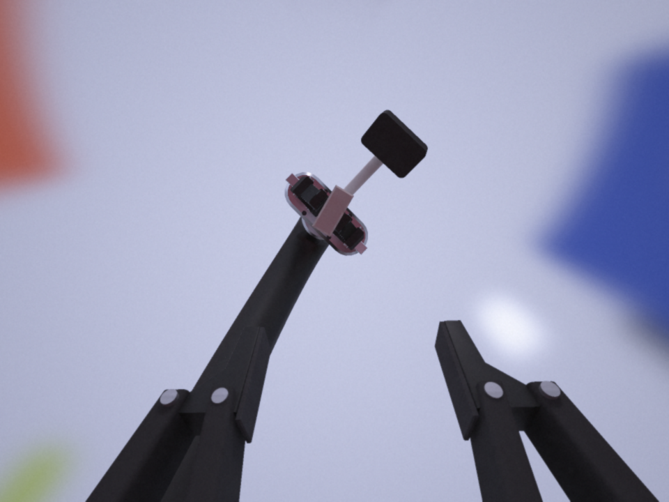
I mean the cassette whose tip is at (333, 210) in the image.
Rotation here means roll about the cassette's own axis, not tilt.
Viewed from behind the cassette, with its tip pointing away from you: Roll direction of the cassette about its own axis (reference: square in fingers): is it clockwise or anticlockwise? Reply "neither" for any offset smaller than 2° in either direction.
Clockwise
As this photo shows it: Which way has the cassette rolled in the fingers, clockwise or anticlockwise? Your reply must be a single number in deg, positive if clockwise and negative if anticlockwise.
-14
